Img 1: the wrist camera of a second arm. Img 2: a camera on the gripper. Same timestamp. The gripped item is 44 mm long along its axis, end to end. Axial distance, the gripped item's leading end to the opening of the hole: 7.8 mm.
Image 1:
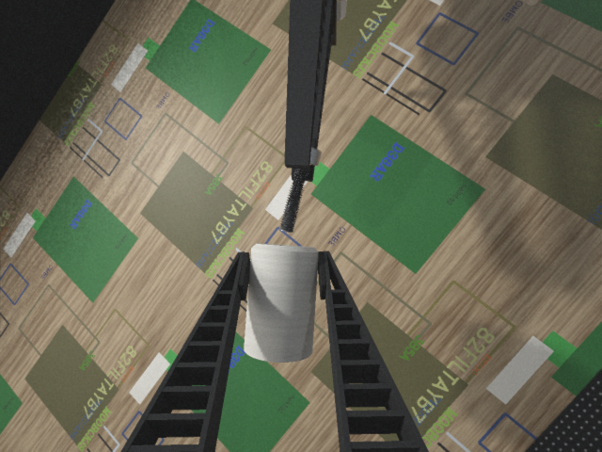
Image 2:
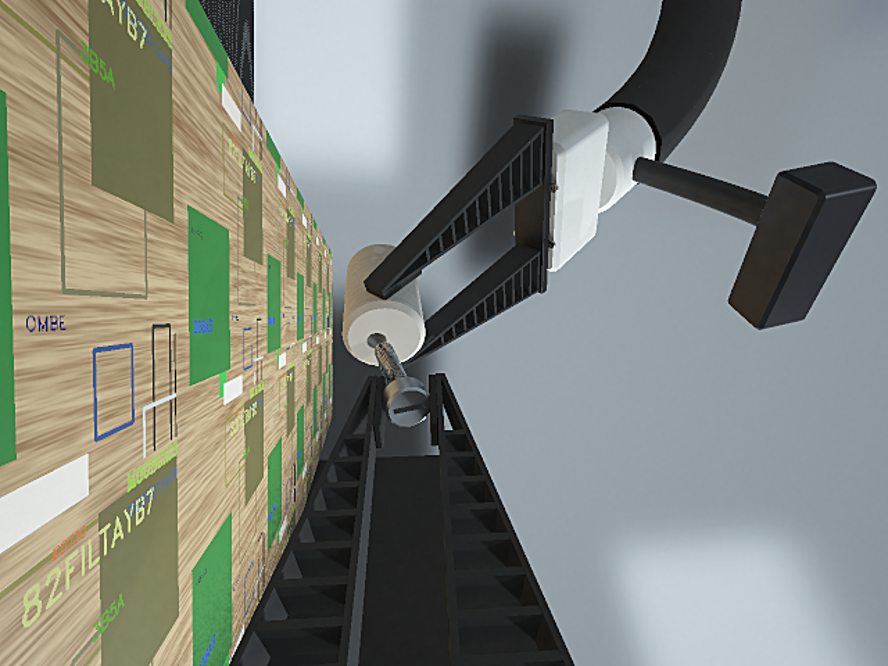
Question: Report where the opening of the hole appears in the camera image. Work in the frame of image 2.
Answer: [376, 340]
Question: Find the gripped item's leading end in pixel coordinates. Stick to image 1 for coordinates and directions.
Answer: [286, 230]
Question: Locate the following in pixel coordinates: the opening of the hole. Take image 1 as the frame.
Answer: [284, 245]
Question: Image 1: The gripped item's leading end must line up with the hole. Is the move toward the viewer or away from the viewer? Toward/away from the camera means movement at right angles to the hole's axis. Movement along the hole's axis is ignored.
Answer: away
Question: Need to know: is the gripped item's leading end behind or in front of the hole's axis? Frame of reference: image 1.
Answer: in front
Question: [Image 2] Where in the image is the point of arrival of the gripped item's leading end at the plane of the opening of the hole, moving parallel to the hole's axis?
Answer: [383, 338]
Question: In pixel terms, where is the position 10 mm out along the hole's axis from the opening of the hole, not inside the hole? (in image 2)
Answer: [377, 356]
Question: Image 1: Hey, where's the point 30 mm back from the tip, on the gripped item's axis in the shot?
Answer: [300, 174]
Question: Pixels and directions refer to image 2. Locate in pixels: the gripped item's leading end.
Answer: [383, 350]
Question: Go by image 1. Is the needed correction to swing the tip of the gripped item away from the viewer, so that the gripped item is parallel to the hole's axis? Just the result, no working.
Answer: no
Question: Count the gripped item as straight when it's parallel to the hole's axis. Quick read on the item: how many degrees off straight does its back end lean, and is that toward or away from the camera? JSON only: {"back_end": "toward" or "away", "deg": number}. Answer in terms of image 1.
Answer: {"back_end": "toward", "deg": 12.5}
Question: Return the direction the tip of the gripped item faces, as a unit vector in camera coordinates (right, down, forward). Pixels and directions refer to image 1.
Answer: [-0.25, 0.95, 0.15]
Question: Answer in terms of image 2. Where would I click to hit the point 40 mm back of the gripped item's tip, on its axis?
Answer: [406, 402]
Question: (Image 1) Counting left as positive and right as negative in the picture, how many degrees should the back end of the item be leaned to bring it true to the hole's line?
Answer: 10.4°
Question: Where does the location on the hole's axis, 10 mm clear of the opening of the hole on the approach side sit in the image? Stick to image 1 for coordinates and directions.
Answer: [285, 226]
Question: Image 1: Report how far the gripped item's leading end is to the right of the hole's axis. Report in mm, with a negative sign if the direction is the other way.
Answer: 0.3
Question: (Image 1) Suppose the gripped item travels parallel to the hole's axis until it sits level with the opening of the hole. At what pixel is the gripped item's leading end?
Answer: [285, 245]
